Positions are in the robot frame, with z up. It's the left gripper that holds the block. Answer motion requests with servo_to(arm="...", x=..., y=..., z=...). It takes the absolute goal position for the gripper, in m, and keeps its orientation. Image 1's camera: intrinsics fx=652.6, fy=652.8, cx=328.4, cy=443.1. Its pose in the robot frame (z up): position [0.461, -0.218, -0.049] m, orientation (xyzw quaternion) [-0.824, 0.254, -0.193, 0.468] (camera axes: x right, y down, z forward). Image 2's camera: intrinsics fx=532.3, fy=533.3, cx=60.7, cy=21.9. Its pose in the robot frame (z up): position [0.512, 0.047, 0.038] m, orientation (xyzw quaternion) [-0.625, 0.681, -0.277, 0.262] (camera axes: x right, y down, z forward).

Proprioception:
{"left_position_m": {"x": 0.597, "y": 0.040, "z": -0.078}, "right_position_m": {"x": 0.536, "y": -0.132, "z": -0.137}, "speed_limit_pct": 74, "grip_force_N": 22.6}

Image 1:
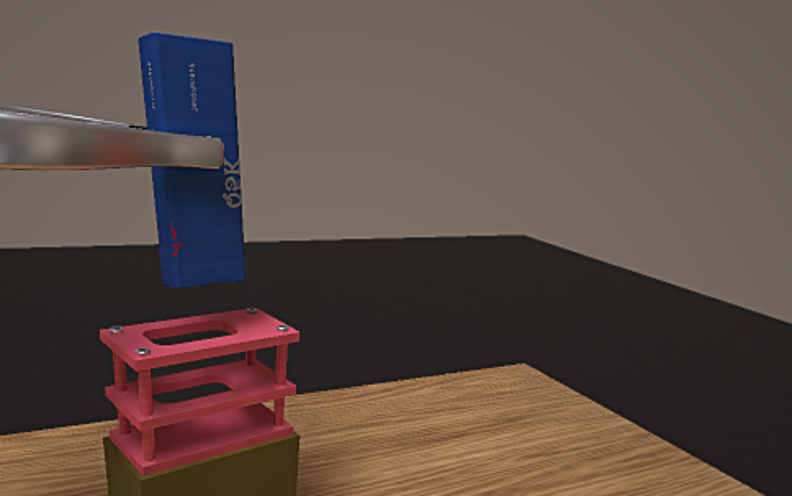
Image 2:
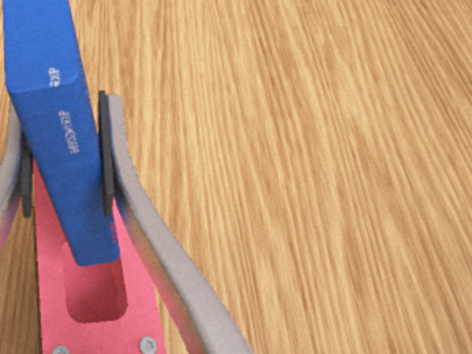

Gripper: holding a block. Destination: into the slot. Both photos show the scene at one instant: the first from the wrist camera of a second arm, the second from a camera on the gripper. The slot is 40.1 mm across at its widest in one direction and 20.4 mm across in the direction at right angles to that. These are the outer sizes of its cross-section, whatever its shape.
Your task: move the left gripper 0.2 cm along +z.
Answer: servo_to(arm="left", x=0.597, y=0.040, z=-0.076)
